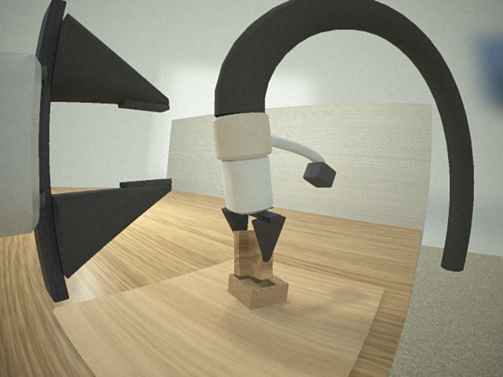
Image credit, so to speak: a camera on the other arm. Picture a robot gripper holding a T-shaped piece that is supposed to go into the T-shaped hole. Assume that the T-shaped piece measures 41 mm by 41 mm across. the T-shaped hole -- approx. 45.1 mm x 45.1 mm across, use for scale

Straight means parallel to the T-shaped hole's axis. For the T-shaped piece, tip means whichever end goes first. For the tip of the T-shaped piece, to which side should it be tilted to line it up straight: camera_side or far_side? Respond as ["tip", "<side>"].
["tip", "far_side"]
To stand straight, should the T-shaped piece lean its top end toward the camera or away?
toward
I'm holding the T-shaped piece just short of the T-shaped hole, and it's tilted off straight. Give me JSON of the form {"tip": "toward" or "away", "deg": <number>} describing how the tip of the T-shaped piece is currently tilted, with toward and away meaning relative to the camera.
{"tip": "toward", "deg": 7.5}
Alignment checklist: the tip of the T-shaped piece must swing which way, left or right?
left
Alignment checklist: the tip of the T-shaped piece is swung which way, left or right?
right
